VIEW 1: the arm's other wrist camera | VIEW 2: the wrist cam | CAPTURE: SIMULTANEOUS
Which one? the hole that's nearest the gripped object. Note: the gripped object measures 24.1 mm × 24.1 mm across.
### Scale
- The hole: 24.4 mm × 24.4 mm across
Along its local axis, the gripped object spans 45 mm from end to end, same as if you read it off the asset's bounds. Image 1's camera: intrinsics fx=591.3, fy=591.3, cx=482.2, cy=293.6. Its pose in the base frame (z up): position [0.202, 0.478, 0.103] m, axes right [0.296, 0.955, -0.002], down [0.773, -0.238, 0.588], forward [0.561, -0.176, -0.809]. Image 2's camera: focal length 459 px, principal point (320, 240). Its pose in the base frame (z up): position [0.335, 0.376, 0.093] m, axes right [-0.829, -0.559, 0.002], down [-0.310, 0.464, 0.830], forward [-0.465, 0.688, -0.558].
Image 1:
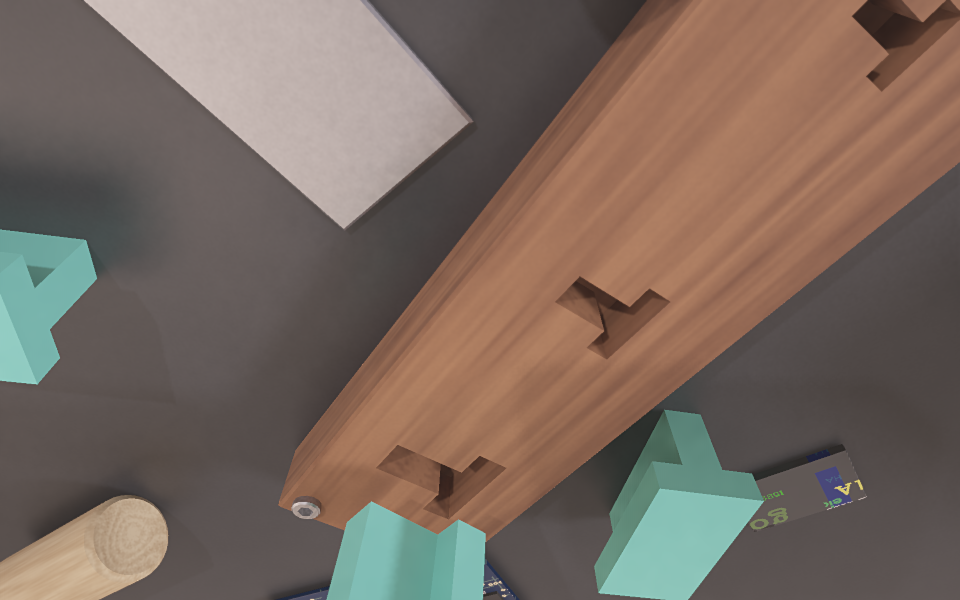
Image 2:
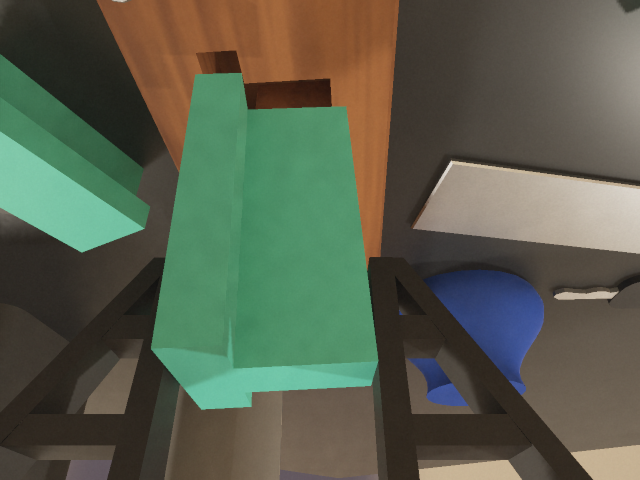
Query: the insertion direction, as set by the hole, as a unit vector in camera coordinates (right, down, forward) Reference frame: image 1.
[0.00, -0.59, 0.81]
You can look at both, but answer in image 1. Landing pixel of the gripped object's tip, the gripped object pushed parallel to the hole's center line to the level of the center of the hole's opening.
(412, 482)
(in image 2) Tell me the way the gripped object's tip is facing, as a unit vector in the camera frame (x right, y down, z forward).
[-0.05, -0.83, 0.56]
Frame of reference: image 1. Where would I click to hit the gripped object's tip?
(406, 535)
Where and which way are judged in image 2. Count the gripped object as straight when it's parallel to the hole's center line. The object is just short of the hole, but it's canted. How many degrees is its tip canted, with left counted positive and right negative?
+3°
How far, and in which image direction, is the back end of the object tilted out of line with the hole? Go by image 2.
3° to the right
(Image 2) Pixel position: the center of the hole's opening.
(271, 102)
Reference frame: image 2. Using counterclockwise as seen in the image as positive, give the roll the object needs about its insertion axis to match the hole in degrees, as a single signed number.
4
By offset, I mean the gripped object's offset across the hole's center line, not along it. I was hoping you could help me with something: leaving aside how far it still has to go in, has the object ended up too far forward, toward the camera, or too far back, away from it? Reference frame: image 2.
forward
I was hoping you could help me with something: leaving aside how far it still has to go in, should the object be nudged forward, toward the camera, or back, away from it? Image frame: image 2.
back
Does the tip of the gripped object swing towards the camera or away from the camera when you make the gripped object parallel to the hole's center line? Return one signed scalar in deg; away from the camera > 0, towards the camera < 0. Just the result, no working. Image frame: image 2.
-1
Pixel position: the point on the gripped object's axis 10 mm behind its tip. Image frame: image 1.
(399, 580)
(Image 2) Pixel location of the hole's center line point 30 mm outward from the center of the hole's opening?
(261, 220)
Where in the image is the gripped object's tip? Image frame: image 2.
(278, 129)
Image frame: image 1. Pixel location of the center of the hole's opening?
(432, 476)
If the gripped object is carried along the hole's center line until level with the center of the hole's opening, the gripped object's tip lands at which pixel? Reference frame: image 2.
(281, 82)
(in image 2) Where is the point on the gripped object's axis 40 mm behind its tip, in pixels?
(278, 341)
